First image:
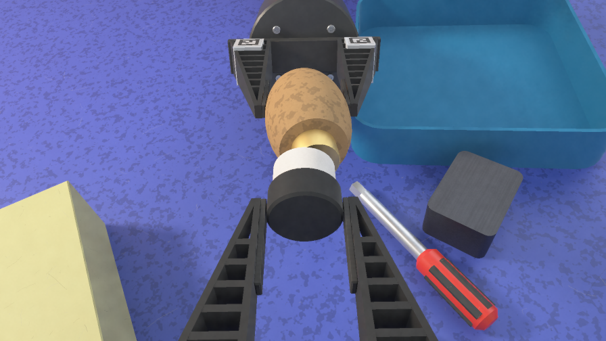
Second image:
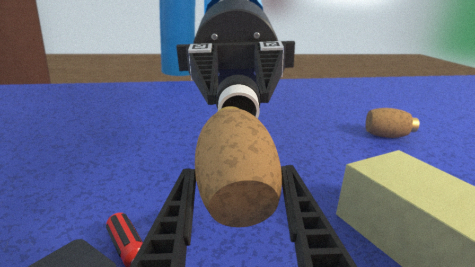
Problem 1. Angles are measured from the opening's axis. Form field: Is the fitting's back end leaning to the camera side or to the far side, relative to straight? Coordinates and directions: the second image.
The back end leans 7° to the far side.

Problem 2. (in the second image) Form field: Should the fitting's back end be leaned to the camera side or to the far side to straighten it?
The back end should be leaned 7° to the camera side.

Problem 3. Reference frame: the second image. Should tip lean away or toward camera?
away

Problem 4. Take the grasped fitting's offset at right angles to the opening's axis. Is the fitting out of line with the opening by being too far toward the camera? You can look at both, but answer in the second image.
No

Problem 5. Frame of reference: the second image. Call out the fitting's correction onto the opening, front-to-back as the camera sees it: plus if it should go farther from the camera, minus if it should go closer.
-2 mm

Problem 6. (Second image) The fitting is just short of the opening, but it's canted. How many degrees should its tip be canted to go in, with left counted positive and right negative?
-6°

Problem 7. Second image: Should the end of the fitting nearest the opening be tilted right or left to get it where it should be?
right

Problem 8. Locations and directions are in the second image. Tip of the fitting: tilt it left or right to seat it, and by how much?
Right by 6°

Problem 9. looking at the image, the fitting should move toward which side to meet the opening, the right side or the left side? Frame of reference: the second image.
the right side

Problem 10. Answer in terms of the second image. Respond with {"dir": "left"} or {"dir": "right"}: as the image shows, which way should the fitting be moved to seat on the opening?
{"dir": "right"}

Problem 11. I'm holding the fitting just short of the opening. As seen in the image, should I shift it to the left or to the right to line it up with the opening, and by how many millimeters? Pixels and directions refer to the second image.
To the right, 5 mm
